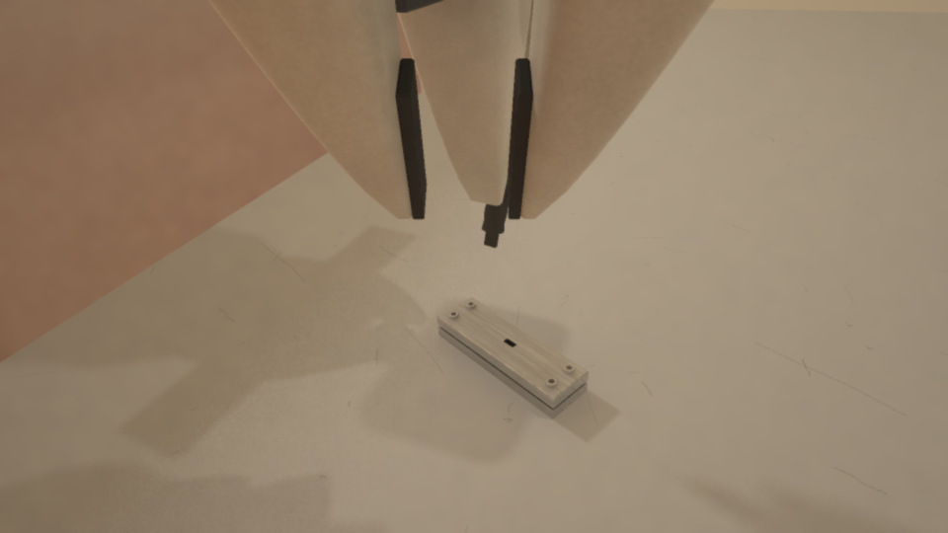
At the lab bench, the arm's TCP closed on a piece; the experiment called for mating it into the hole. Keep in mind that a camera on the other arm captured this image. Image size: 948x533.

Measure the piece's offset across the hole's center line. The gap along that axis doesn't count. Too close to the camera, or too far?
Too far.
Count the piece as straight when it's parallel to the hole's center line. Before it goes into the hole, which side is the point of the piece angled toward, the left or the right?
It's angled toward the left.
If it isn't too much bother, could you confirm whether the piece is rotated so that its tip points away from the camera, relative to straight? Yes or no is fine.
No
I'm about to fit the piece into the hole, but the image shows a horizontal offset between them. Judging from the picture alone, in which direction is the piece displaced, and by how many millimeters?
Left, 6.9 mm.
